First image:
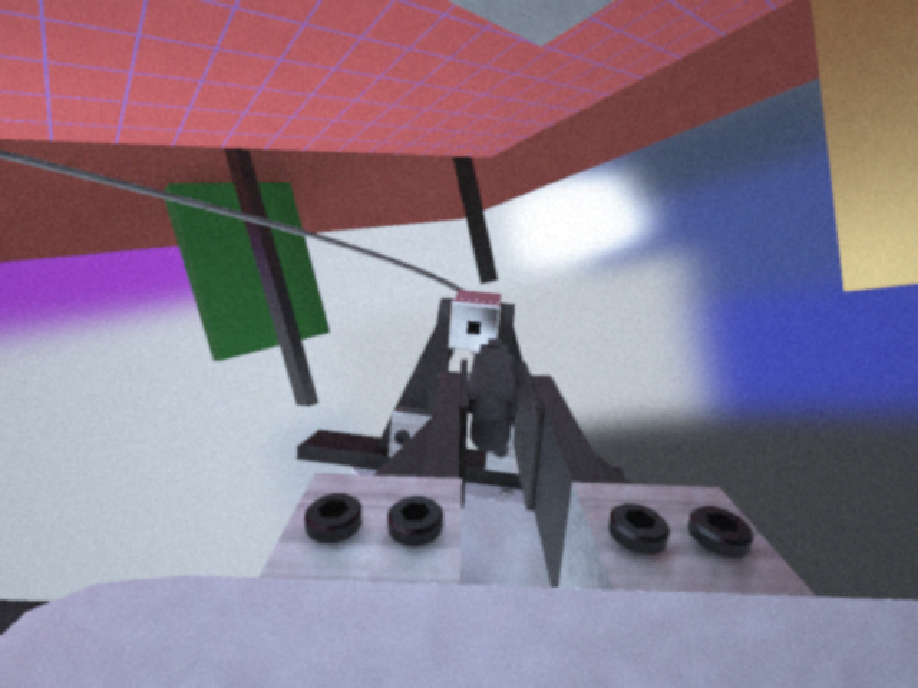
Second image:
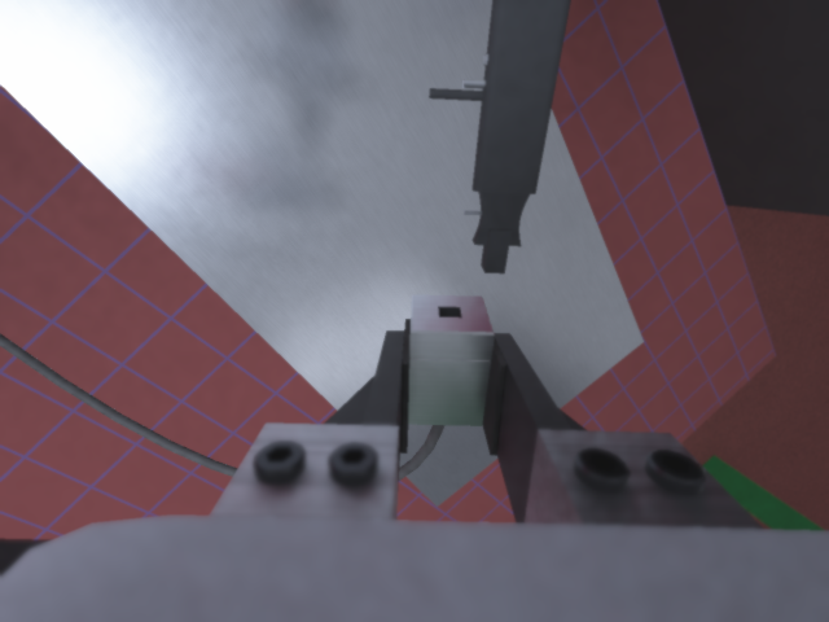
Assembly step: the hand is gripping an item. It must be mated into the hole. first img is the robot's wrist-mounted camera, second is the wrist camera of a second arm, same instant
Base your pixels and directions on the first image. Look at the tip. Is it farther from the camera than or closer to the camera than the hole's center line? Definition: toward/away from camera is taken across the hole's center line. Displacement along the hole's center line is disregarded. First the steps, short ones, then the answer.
The first image: tip at (494, 344), hole at (473, 328)
The second image: tip at (492, 269), hole at (449, 311)
Let g be the gap along the axis, d the offset away from the first image's camera, and s the offset to the right in the first image
s ≈ 7.5 mm
In the first image it looks 2.9 mm out along the axis: 0.27 g + 0.96 d - 0.09 s = 2.9
In the second image it looks 8.5 mm out along the axis: 0.88 g - 0.48 d = 8.5
Solving: g = 10.1 mm, d = 0.9 mm
So: farther
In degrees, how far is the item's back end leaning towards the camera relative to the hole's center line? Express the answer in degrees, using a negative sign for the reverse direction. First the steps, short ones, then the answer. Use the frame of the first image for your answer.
If it were straight, the item would be seen about 17° from end-on
It's seen about 16° from end-on
Its back end leans 17 - 16 = 1° closer to the camera, so its tip points farther from the camera
So: 1
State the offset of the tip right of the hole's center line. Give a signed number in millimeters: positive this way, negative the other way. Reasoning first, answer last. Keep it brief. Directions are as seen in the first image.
Tip at (494, 344), hole at (473, 328)
Gap along the axis ≈ 10.3 mm
Pushed straight in, it lands at (495, 335)
Its miss has a component of 22.6 px right
Scale that way ≈ 3.03 px/mm
Offset = 22.6 / 3.03 = 7.5 mm
So: 7.5
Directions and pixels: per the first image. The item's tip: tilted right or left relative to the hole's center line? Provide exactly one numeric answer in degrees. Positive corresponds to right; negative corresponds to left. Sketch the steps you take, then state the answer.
Tip at (494, 344)
50 mm back along its center line: (490, 413)
If it were straight, that would be at (485, 416)
The difference has a component of 5.1 px right
At about 5.0 px/mm, that's 5.1 / 5.0 = 1.0 mm
Its back end leans asin(1.0 / 50) = 1° that way, so its tip points left
So: -1
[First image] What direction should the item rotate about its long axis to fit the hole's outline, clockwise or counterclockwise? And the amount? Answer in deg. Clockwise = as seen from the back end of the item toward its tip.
Hard to tell from this view: somewhere between 20° clockwise and 10° counterclockwise. A closer look or another angle would help.
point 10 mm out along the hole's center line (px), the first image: (471, 336)
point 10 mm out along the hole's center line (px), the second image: (453, 266)
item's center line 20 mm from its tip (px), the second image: (508, 157)
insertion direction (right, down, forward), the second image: [-0.02, 0.88, 0.48]
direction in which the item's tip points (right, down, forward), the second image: [-0.04, 0.88, 0.47]
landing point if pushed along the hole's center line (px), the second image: (486, 316)
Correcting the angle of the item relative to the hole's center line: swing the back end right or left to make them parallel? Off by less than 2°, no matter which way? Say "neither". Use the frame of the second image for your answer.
neither
